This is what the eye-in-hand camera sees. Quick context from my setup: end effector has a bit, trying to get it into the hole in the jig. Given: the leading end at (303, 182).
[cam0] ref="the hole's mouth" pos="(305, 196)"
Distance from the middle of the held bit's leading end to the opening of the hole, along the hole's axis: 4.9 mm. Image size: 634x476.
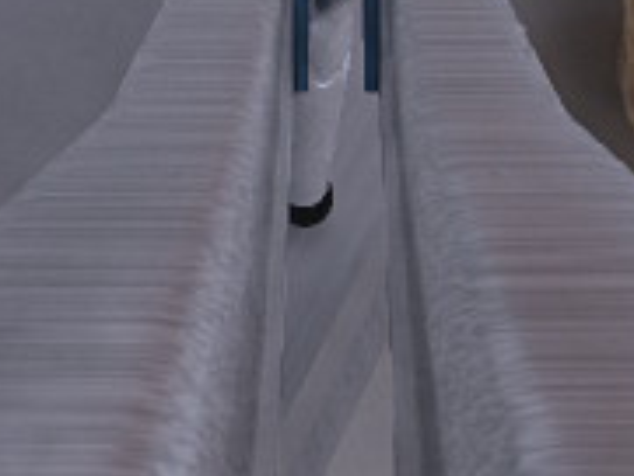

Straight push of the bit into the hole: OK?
Not yet. Tilt the bit's rear end 3 degrees left, pivoting on its leading end. Then push it straight in.
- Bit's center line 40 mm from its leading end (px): (324, 28)
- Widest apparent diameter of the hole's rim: 60 px
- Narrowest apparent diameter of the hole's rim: 56 px
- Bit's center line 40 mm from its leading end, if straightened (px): (303, 17)
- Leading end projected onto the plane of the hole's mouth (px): (303, 199)
